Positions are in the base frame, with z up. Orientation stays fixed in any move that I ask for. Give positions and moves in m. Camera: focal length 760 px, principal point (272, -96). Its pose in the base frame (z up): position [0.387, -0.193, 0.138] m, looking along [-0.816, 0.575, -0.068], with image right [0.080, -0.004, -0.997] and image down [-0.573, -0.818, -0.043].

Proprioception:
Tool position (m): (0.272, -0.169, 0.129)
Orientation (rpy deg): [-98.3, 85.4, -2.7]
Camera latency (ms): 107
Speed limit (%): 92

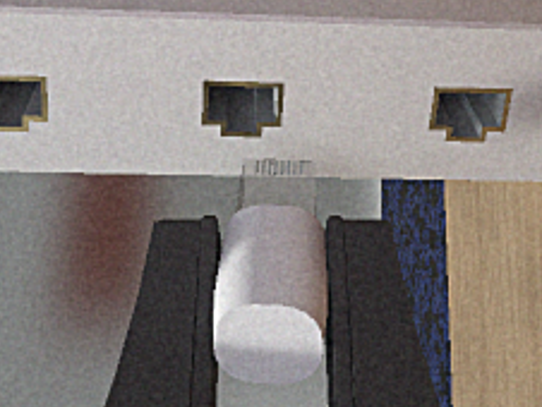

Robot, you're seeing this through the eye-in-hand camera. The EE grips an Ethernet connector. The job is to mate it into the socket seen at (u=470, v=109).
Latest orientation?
[-98.3, 85.4, -2.7]

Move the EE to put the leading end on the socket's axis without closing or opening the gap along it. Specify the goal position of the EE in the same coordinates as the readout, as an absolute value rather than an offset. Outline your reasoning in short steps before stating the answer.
Now at (0.272, -0.169, 0.129)
Move by (0.005, 0.004, -0.034)
x: 0.272 + 0.005 = 0.277
y: -0.169 + 0.004 = -0.165
z: 0.129 - 0.034 = 0.095
Final answer: (0.277, -0.165, 0.095)
